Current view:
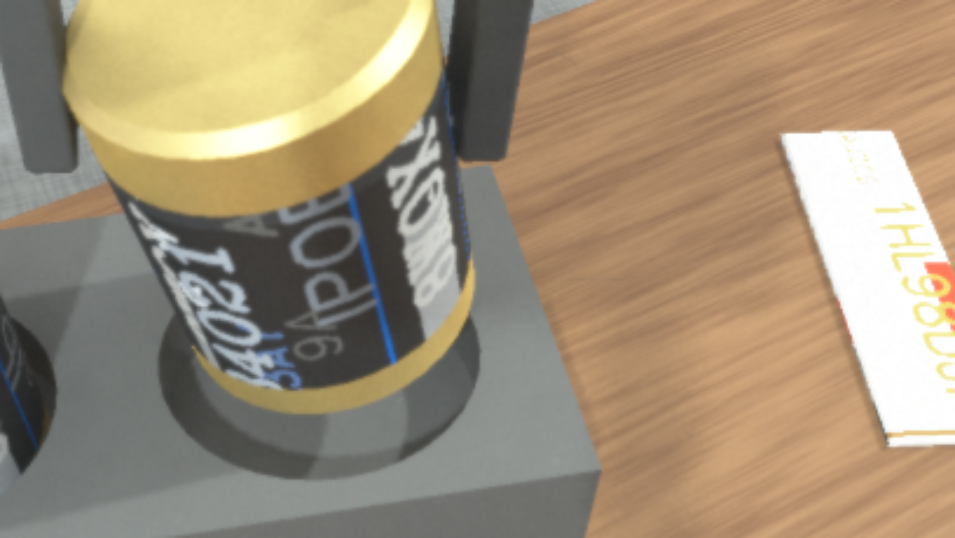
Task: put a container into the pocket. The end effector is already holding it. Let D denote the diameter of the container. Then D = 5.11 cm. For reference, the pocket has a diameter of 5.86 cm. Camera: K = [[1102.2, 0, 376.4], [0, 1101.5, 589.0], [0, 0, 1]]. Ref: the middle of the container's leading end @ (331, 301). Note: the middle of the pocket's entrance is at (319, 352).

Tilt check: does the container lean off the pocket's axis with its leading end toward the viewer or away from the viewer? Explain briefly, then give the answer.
If it were straight, the container would be seen about 47° from end-on
It's seen about 43° from end-on
Its top leans 47 - 43 = 4° toward the viewer, so its leading end points away from the viewer
Final answer: Away
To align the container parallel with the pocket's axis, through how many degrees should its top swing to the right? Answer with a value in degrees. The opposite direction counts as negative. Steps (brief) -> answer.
Leading end at (331, 301)
50 mm back along its center line: (254, 56)
If it were straight, that would be at (312, 30)
The difference has a component of 59.8 px to the left
At about 7.27 px/mm, that's 59.8 / 7.27 = 8.2 mm
Its top leans asin(8.2 / 50) = 9° that way, so its leading end points to the right
Final answer: 9
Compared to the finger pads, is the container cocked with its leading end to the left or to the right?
Right
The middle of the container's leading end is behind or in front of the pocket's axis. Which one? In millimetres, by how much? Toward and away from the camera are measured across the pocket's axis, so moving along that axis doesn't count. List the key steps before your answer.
Leading end at (331, 301), pocket at (319, 352)
Gap along the axis ≈ 8.7 mm
Pushed straight in, it lands at (333, 336)
Its miss has a component of 14.7 px away from the viewer
Scale that way ≈ 4.0 px/mm
Offset = 14.7 / 4.0 = 3.7 mm
Final answer: Behind, 3.7 mm
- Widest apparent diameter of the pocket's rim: 322 px
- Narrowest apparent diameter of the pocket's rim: 237 px
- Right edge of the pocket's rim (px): (478, 340)
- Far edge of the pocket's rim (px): (311, 242)
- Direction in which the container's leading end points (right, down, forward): [0.17, 0.44, 0.88]
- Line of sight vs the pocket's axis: 44 deg
